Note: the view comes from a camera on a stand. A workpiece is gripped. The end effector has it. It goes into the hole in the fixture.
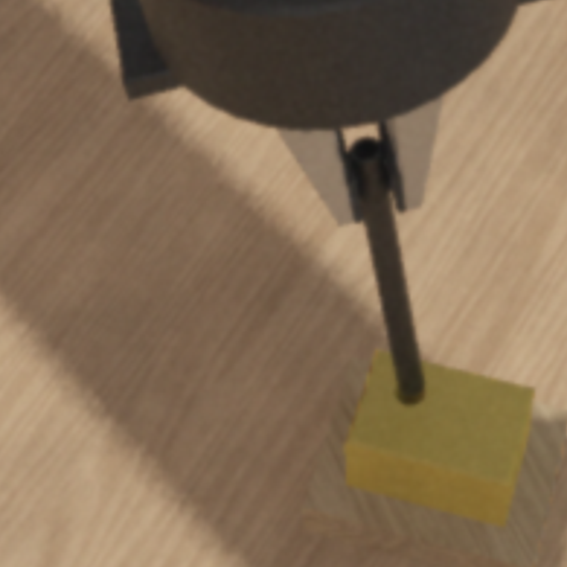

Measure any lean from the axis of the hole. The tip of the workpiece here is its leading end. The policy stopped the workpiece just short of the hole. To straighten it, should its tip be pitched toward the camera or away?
Its tip should be pitched toward the camera.
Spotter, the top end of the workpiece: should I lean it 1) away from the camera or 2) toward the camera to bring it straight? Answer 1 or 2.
1
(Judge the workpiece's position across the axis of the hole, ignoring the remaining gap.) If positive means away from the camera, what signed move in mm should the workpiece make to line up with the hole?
+3 mm
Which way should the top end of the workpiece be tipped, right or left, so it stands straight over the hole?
It should be tipped right.
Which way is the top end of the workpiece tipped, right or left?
It's tipped left.
